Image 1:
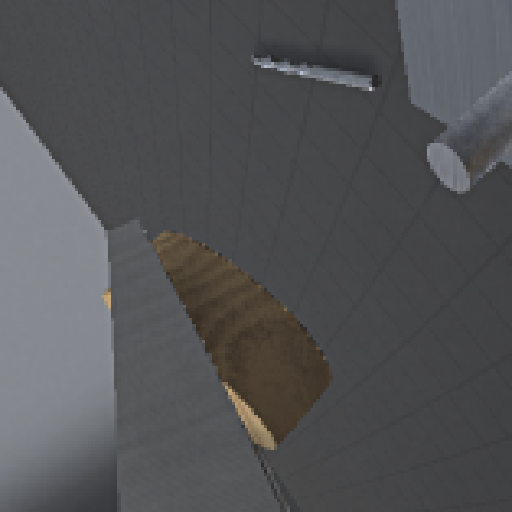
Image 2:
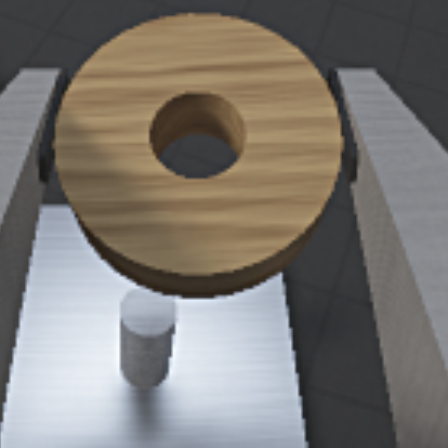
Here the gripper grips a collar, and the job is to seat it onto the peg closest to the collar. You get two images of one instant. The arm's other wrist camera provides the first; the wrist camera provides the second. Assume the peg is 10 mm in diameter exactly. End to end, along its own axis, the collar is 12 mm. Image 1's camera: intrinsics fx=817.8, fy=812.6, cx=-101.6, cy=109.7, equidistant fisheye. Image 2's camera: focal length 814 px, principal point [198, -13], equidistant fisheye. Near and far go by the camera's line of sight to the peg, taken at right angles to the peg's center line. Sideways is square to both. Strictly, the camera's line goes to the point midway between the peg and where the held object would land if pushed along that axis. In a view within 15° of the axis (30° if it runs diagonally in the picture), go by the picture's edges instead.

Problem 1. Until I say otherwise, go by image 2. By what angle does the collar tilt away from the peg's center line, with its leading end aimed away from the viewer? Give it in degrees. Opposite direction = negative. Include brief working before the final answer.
Leading end at [198, 173]
10 mm back along its center line: [198, 141]
If it were straight, that would be at [205, 126]
The difference has a component of 14.6 px toward the viewer
At about 6.52 px/mm, that's 14.6 / 6.52 = 2.2 mm
Its back end leans asin(2.2 / 10) = 13° that way, so its leading end points away from the viewer
Answer: 13
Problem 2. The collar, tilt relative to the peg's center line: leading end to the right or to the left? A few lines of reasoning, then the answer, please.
Leading end at [198, 173]
10 mm back along its center line: [198, 141]
If it were straight, that would be at [205, 126]
The difference has a component of 5.9 px to the left
At about 8.31 px/mm, that's 5.9 / 8.31 = 0.7 mm
Its back end leans asin(0.7 / 10) = 4° that way, so its leading end points to the right
Answer: Right
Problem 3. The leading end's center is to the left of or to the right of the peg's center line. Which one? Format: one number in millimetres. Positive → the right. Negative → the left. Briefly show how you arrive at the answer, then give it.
Leading end at [198, 173], peg at [148, 310]
Gap along the axis ≈ 43.0 mm
Pushed straight on, it lands at [178, 312]
Its miss has a component of 30.5 px to the right
Scale that way ≈ 5.8 px/mm
Offset = 30.5 / 5.8 = 5.3 mm
Answer: 5.3
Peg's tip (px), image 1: [447, 167]
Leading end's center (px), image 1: [243, 310]
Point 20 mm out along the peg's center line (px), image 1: [362, 240]
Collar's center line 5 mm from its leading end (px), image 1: [221, 336]
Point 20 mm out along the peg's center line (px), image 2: [152, 255]
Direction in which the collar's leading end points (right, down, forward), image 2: [0.01, 0.58, 0.81]
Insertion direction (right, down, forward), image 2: [-0.08, 0.74, 0.67]
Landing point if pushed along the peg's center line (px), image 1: [449, 146]
